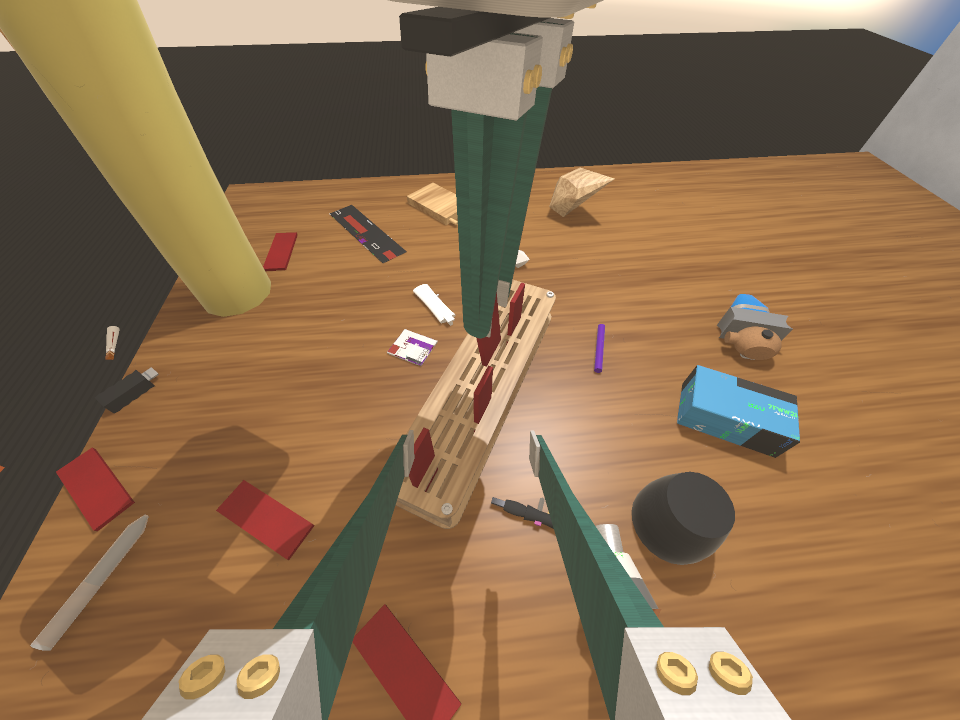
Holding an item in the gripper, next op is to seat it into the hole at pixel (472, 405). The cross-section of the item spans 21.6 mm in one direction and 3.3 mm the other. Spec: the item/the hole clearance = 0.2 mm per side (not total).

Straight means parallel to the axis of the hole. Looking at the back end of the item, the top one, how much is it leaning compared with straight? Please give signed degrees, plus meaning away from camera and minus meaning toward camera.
-12°
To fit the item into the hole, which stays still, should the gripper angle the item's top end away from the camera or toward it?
Angle the top end 12 degrees away from the camera.
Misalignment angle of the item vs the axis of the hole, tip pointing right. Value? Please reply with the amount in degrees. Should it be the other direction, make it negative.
5
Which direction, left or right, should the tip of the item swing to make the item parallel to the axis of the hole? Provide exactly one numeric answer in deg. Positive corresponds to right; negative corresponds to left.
-5
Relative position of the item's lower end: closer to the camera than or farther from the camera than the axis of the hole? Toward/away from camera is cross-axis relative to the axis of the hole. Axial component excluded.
farther
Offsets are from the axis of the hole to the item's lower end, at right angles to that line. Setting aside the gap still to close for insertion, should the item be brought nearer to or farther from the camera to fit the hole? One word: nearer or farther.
nearer
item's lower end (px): [491, 352]
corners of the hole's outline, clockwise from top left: [476, 391], [481, 393], [467, 419], [462, 417]
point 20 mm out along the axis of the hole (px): [471, 389]
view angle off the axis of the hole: 30 degrees
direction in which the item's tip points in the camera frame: [0.09, 0.42, 0.90]
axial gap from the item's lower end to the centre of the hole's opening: 0.0251 m
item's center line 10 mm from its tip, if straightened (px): [492, 342]
